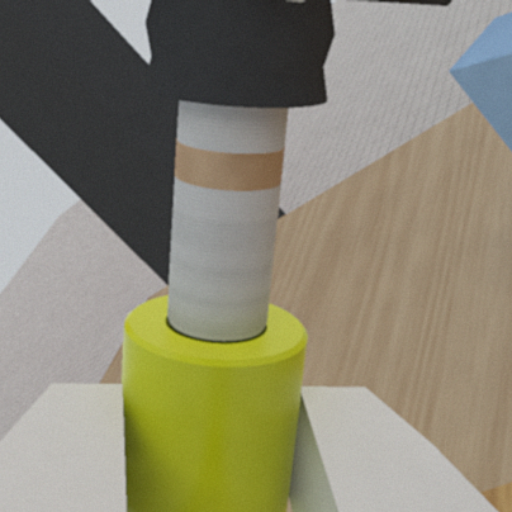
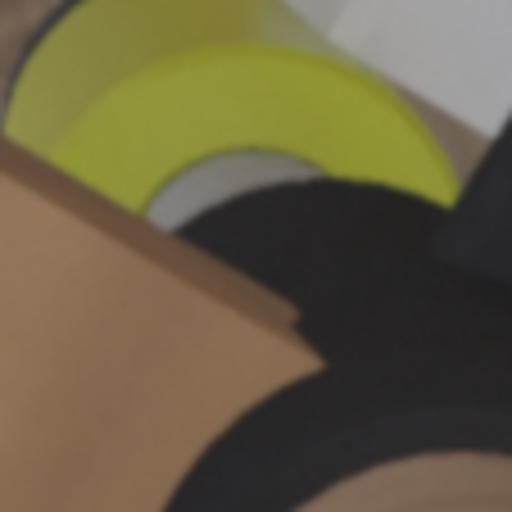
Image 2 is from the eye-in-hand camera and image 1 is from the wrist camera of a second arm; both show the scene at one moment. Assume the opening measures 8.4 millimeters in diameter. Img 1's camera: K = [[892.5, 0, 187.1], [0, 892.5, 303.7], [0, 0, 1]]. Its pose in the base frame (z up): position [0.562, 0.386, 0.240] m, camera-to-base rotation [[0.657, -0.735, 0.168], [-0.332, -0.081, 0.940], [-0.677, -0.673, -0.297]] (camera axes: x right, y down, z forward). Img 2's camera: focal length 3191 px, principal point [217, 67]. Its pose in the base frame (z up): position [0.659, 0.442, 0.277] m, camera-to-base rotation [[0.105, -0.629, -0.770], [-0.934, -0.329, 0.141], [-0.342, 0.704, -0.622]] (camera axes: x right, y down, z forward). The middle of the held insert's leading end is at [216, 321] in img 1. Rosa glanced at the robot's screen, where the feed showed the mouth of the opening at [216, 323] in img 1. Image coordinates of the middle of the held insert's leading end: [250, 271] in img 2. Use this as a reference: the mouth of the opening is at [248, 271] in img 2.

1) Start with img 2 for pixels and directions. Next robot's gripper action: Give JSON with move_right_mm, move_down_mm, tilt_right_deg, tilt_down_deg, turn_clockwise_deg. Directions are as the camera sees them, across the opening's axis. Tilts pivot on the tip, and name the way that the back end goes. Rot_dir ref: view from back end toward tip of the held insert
{"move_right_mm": 0.0, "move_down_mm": 0.0, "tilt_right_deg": 0, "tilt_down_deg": 0, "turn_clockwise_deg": 0}
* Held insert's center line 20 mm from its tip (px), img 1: [236, 70]
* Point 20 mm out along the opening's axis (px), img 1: [235, 72]
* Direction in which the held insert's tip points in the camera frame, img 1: [-0.06, 0.93, 0.36]
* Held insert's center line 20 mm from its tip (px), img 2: [331, 441]
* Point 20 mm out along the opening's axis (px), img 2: [329, 441]
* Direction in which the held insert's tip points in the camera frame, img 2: [-0.10, -0.16, 0.98]
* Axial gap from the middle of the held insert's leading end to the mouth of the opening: 0.2 mm
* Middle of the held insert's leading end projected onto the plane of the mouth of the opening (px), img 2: [250, 270]
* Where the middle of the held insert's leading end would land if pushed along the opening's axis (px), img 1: [216, 323]
